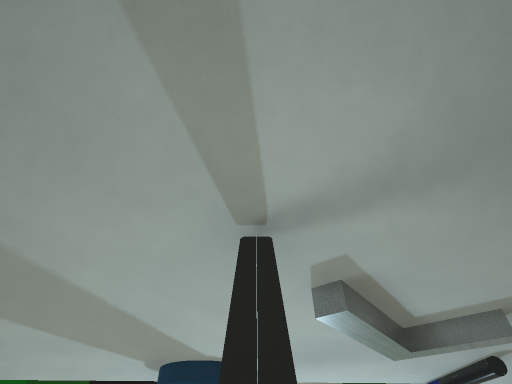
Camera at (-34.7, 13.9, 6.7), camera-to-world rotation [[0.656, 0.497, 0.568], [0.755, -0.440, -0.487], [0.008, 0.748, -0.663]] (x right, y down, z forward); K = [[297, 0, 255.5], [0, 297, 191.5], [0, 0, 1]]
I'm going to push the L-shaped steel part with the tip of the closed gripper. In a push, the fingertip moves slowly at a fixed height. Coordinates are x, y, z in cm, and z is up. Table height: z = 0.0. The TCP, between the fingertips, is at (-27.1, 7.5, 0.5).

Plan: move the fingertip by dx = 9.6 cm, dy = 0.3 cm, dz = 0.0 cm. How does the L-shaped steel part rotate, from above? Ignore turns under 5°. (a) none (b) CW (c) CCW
a

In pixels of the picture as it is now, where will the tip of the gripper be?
(371, 307)

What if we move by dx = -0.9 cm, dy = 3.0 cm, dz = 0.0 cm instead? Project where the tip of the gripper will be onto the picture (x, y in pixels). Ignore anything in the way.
(309, 196)

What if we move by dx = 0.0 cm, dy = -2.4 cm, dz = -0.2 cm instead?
(214, 257)
